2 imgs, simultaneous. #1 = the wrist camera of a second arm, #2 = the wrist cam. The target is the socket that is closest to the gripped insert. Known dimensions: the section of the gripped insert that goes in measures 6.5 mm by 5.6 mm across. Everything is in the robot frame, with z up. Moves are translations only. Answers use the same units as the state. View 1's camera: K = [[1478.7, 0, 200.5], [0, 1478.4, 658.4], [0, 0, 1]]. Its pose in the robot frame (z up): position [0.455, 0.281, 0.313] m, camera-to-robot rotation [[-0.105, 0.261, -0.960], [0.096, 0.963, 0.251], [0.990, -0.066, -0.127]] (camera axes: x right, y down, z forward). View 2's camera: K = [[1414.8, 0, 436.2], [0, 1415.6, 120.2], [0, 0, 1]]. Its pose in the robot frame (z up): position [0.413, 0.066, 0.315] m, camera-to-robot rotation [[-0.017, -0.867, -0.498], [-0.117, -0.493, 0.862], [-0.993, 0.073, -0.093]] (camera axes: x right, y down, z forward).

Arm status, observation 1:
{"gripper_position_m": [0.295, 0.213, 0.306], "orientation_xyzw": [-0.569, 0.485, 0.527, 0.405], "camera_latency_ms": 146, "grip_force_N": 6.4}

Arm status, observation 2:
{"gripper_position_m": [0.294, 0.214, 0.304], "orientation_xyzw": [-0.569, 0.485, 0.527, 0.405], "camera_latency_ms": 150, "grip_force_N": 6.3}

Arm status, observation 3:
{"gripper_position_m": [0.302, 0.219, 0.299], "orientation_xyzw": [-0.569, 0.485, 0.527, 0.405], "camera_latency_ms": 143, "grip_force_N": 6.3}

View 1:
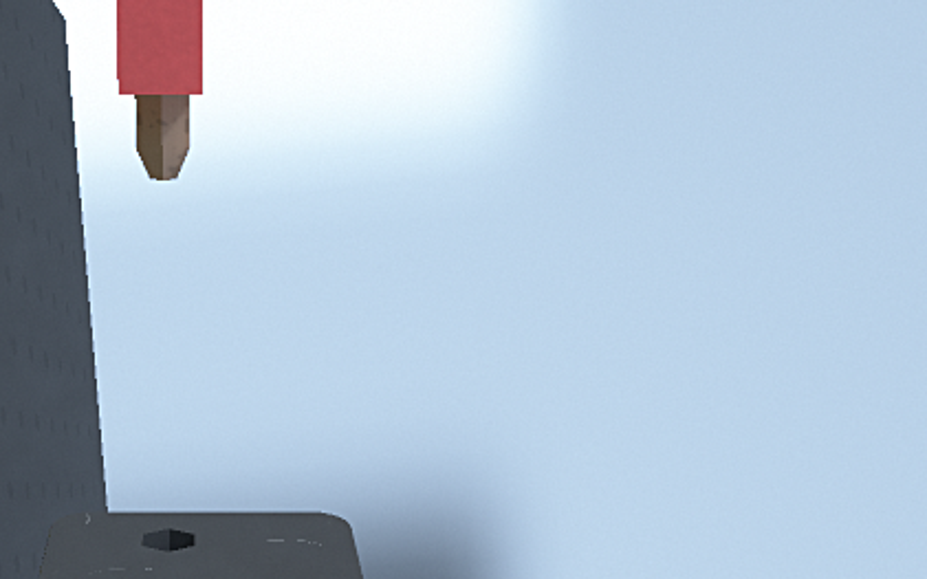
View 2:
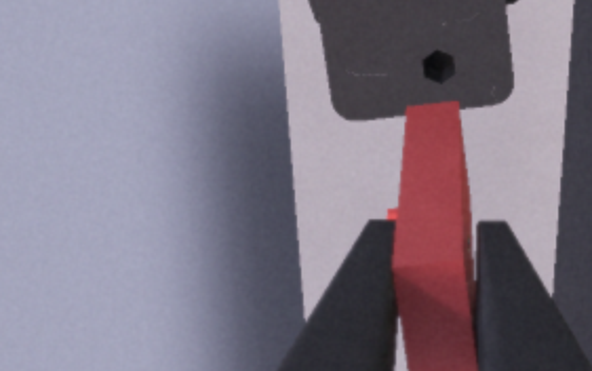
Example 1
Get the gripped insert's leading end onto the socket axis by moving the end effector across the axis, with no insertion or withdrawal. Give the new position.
[0.302, 0.219, 0.299]
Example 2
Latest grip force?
6.3 N
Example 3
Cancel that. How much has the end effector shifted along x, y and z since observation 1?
[0.007, 0.006, -0.007]
